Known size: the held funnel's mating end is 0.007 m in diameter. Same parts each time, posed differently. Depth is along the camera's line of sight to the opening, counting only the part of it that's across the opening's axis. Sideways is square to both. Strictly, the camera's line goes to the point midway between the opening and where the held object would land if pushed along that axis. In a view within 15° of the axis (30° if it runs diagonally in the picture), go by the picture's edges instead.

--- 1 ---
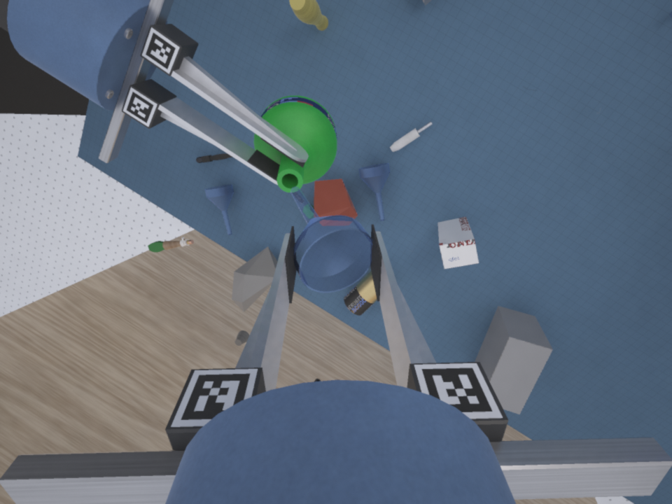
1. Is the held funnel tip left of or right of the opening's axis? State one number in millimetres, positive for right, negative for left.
3.8

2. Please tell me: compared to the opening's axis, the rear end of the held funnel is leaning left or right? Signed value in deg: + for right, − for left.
20

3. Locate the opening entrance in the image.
[289, 181]

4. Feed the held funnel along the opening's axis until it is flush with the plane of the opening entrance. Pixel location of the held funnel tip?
[296, 181]

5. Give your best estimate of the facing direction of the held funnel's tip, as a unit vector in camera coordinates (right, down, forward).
[-0.37, -0.59, 0.72]

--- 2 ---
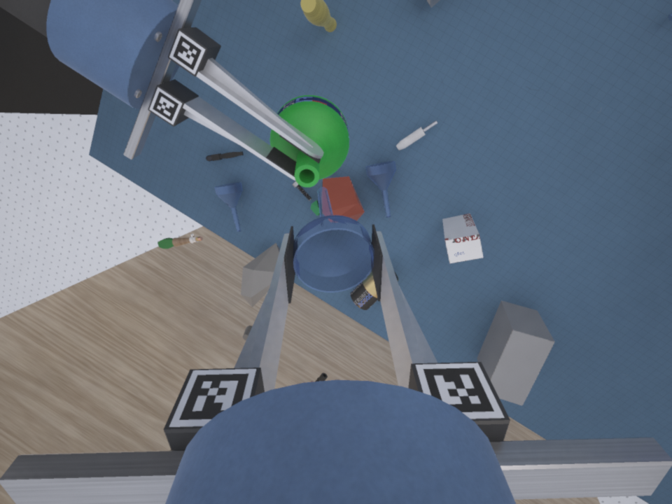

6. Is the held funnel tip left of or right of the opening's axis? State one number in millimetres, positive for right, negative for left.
9.6

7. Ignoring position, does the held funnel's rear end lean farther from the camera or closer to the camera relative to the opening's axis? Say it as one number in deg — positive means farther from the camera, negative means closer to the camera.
-2

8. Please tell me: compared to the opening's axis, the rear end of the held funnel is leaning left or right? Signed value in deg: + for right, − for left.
5

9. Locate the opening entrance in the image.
[306, 176]

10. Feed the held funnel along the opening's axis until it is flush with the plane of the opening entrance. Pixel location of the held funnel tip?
[322, 174]

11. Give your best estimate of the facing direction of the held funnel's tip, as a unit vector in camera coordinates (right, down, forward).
[-0.11, -0.60, 0.79]

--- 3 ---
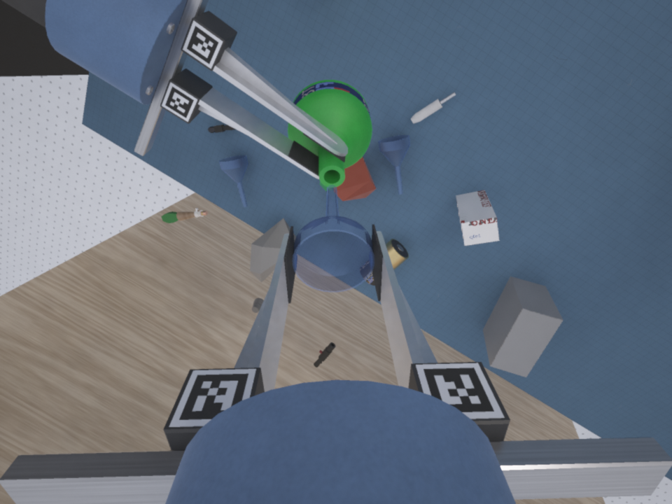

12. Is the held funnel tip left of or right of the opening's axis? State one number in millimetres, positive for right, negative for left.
-0.4

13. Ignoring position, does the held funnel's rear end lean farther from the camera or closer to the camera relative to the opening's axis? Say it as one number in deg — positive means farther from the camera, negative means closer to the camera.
-7

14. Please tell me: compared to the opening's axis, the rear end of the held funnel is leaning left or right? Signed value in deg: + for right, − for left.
0

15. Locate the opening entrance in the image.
[332, 176]

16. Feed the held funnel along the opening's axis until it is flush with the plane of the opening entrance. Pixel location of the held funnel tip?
[331, 179]

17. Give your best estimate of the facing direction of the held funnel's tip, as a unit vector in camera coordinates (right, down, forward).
[-0.02, -0.62, 0.78]

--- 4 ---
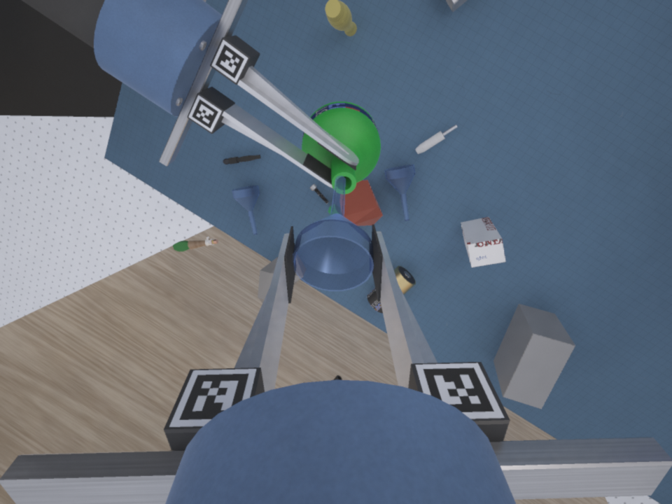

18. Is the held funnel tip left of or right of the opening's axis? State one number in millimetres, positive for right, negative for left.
-1.9

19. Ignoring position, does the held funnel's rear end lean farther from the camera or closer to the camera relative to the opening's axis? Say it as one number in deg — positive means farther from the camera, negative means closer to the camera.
6

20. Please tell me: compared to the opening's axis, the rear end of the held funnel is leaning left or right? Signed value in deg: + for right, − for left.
-5

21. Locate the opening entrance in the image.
[344, 183]

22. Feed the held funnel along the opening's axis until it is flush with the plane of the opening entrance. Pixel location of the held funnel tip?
[339, 165]

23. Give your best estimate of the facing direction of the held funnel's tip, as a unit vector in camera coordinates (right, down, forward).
[0.06, -0.71, 0.70]

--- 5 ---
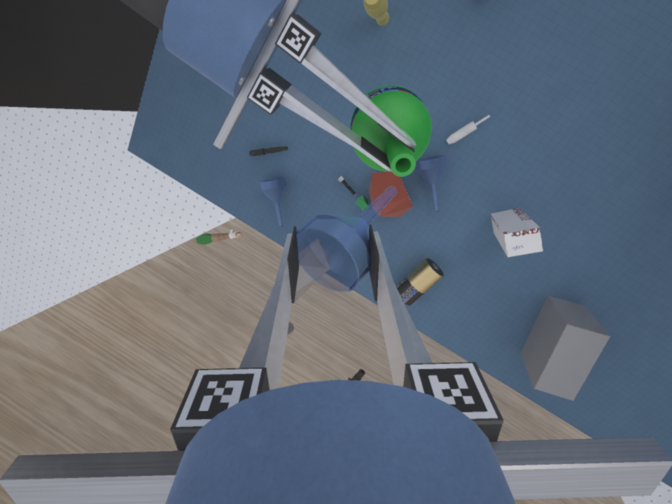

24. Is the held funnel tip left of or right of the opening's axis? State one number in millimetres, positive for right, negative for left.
-10.1

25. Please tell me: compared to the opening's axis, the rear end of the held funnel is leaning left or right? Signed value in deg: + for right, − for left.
-34

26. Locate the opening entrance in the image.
[403, 165]

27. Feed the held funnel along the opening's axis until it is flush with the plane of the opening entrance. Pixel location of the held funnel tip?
[385, 165]

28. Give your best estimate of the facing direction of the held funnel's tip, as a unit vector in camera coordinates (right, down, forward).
[0.55, -0.58, 0.60]

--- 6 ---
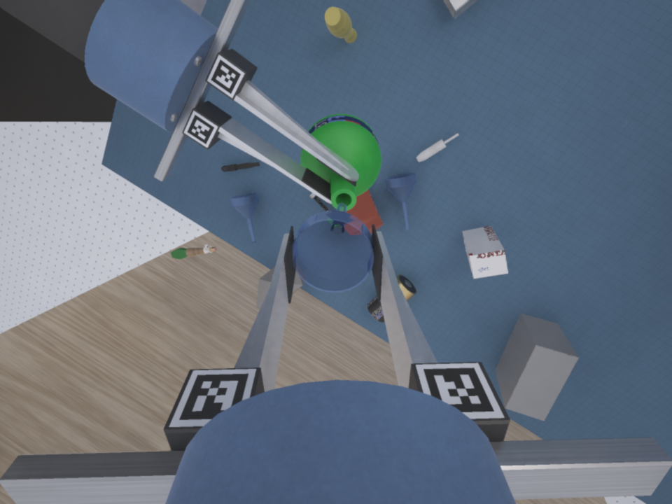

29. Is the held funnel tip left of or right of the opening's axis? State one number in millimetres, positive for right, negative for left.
-1.3

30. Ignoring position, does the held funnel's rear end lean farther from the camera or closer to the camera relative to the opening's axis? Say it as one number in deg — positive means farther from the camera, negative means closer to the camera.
-13

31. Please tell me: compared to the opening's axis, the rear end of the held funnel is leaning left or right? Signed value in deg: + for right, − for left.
-5

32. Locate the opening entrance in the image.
[343, 200]

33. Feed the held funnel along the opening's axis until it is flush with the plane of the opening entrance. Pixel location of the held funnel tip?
[341, 200]

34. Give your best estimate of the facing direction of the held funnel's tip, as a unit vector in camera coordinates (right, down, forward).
[0.08, -0.44, 0.90]

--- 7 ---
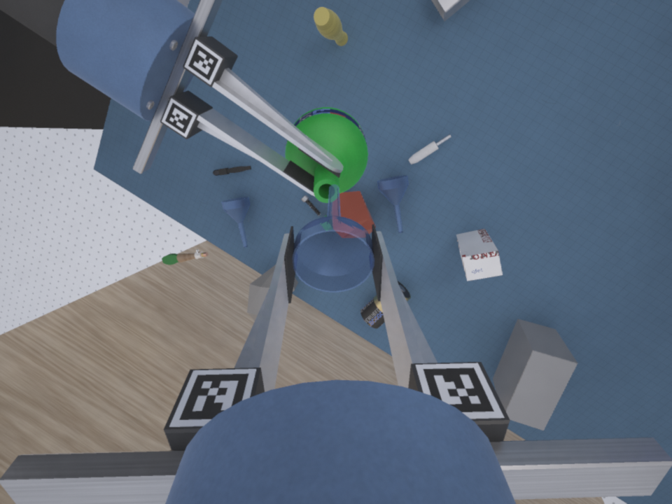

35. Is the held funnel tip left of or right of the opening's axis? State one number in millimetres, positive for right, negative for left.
4.4

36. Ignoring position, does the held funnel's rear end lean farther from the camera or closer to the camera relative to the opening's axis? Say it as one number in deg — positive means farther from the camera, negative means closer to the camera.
2

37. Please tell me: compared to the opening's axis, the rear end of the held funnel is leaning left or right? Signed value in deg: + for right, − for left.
-1

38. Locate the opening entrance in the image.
[326, 191]

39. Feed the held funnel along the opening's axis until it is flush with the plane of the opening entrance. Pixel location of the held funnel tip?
[334, 186]

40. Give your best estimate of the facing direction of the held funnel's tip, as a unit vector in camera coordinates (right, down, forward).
[0.00, -0.63, 0.78]

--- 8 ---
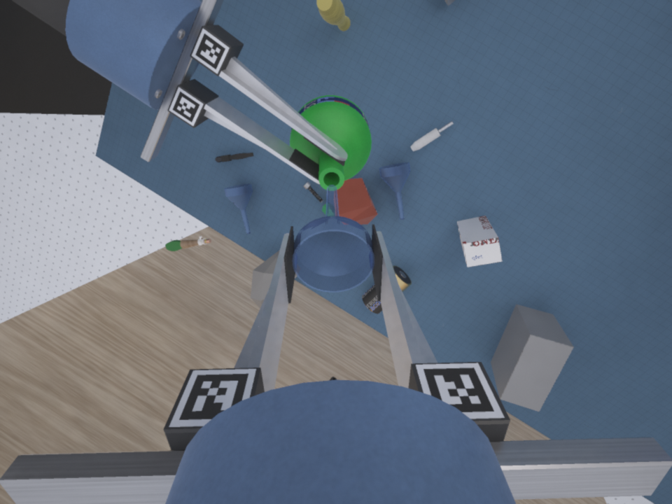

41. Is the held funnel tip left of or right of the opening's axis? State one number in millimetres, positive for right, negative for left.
0.0

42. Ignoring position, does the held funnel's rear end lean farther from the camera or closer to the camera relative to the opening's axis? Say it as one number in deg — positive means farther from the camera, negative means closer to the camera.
0

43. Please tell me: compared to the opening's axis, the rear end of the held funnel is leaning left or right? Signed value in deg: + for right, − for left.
0

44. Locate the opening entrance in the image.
[331, 179]

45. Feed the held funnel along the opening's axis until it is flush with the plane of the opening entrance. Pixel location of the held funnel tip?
[331, 179]

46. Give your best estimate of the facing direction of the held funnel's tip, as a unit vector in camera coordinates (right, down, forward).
[-0.02, -0.62, 0.78]
